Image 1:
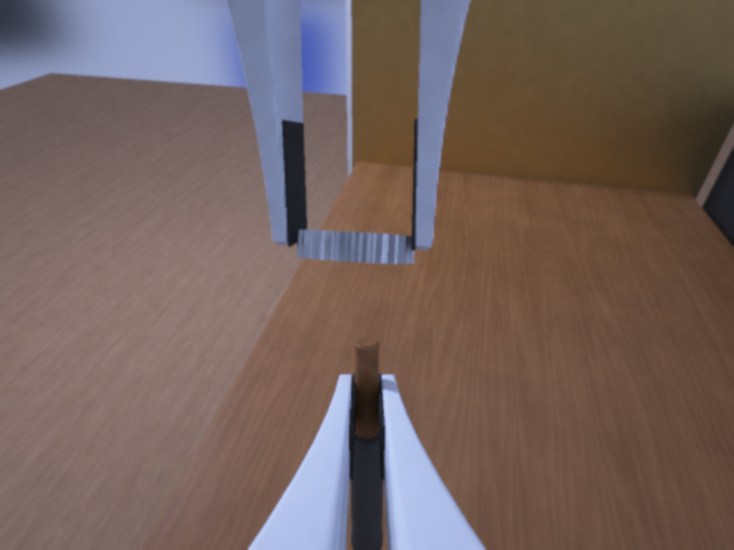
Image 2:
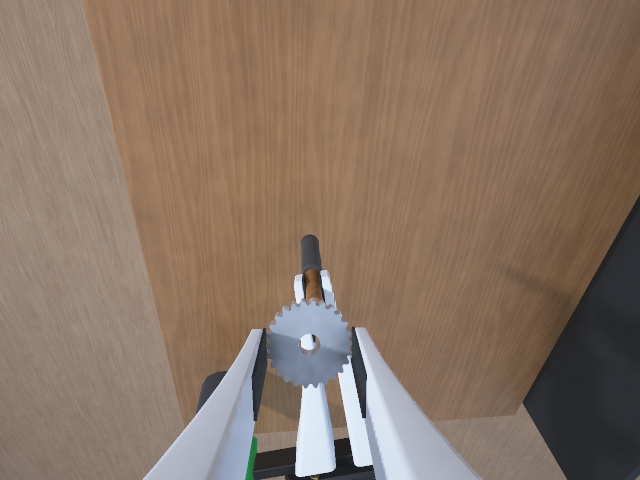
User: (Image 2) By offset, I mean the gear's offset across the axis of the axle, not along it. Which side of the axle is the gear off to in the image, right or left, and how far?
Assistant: Left, 3 mm

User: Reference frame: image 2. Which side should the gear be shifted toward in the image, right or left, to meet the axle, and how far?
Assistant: Right, 3 mm

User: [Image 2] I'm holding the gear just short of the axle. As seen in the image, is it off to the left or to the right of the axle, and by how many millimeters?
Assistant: To the left, 3 mm

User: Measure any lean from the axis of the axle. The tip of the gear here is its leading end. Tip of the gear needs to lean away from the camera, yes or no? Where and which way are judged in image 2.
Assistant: No
